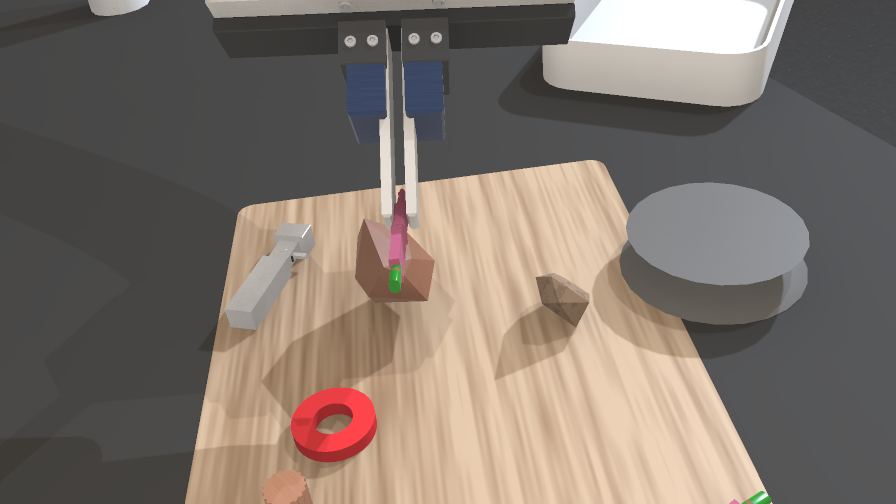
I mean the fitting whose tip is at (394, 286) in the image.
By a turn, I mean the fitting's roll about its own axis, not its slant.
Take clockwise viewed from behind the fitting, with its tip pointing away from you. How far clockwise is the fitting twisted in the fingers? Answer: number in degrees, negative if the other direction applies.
6
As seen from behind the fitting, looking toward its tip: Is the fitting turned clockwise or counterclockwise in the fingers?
Clockwise
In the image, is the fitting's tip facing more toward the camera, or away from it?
Toward
